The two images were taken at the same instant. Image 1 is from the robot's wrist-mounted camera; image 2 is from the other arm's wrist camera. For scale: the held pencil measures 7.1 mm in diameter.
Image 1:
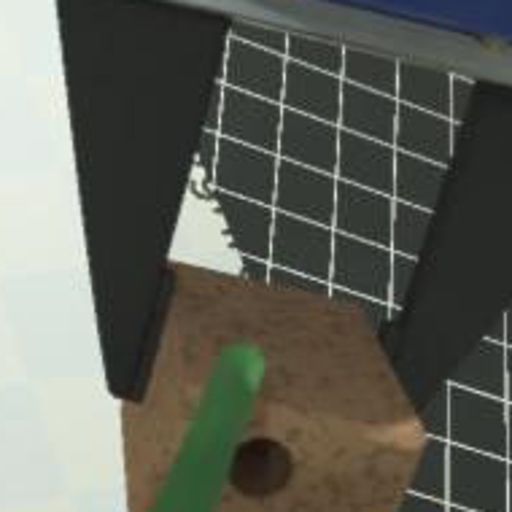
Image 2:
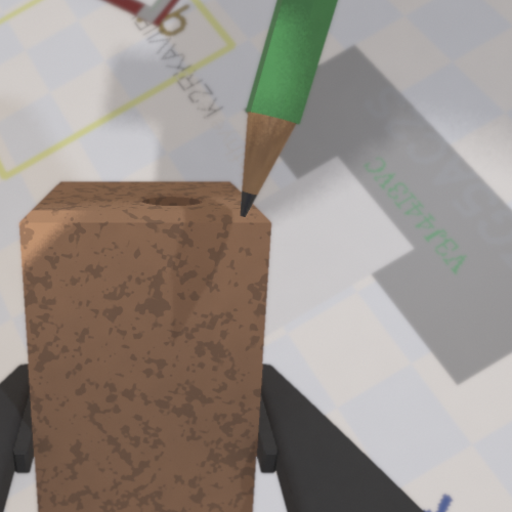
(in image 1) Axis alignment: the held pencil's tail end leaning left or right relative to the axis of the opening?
Left
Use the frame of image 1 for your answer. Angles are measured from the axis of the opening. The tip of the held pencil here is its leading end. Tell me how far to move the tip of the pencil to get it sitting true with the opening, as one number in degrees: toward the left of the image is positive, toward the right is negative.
13°
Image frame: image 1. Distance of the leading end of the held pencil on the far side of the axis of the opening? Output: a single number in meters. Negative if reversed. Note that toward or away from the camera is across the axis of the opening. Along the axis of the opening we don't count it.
-0.022
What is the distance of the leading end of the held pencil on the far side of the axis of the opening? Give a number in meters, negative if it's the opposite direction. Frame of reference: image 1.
-0.022
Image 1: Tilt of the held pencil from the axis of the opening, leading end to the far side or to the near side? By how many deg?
Far side, 6°
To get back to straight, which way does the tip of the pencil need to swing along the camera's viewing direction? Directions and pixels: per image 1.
Toward the camera
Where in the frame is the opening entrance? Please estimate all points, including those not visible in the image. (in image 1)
[259, 469]
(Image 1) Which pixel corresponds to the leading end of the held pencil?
[253, 335]
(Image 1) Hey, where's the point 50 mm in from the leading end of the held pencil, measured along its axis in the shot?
[195, 482]
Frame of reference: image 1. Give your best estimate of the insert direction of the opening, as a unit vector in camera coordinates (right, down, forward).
[0.04, -0.48, 0.88]
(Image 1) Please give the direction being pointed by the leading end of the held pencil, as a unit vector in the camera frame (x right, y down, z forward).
[0.28, -0.44, 0.85]
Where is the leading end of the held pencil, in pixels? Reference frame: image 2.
[242, 216]
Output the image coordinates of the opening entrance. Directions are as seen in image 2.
[172, 199]
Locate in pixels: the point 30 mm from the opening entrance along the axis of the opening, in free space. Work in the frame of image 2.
[174, 5]
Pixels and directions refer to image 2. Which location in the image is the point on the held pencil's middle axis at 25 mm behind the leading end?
[303, 12]
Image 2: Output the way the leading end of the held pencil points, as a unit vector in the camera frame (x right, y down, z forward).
[-0.24, 0.94, 0.23]
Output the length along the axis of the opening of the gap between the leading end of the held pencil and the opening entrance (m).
0.002 m
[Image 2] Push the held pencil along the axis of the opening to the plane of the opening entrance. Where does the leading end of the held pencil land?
[242, 230]
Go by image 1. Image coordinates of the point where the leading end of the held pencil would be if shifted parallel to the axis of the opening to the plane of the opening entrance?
[251, 330]
